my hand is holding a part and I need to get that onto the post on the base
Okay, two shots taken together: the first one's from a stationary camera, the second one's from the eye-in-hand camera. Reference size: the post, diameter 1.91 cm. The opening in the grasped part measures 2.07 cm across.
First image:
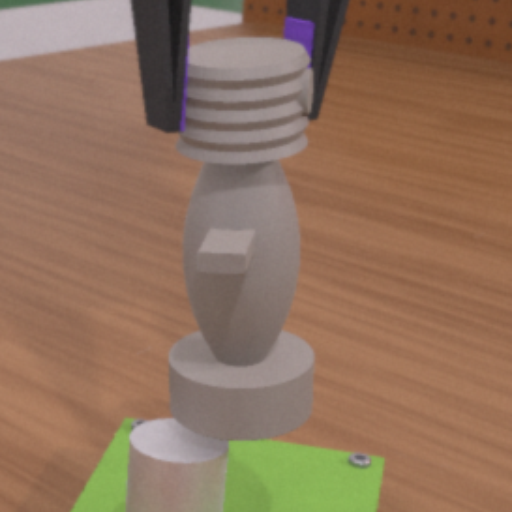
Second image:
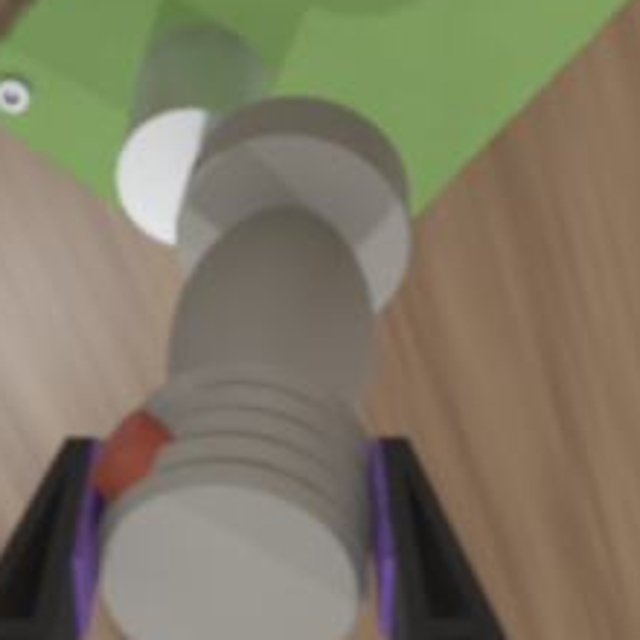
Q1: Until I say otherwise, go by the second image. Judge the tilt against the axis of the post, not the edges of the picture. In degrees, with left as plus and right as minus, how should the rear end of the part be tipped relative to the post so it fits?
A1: -6°
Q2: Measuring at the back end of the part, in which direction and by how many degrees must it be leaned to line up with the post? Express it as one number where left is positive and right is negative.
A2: -6°
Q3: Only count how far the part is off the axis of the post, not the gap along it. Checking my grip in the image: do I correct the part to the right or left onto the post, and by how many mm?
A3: Left, 13.1 mm
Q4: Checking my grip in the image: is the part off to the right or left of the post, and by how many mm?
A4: Right, 13.1 mm
